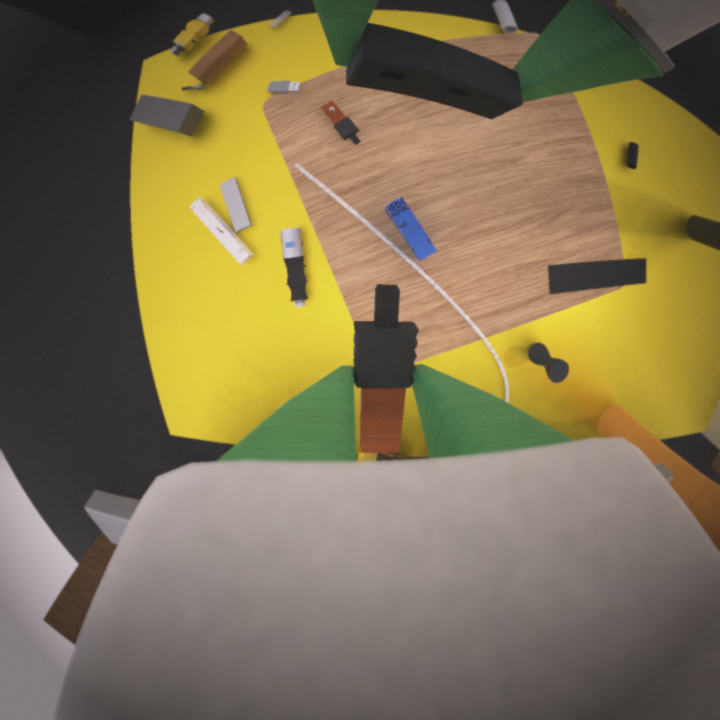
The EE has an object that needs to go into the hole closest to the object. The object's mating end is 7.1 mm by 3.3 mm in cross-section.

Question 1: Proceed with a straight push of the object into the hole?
No. Swing the object's rear end 6.9° toward the camera, pivoting on its tip. Roll it 14.2° clockwise, as seen from its rear end. Shift the object 0.21 cm right and 0.30 cm toward the camera. Then slide it straight in.
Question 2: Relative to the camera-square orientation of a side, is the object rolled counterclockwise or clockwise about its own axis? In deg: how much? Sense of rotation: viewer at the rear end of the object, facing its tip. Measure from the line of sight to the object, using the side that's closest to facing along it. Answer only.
Clockwise, 7.0°
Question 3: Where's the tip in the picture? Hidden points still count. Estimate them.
(387, 285)
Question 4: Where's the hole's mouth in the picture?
(394, 76)
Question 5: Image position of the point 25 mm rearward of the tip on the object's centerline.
(383, 361)
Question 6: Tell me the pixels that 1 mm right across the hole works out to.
3.3
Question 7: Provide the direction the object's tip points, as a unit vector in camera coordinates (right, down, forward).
[0.02, -0.91, -0.41]
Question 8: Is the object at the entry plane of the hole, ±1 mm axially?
No
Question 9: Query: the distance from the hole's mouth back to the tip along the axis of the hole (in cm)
6.81 cm
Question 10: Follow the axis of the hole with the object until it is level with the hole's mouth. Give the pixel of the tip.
(387, 80)
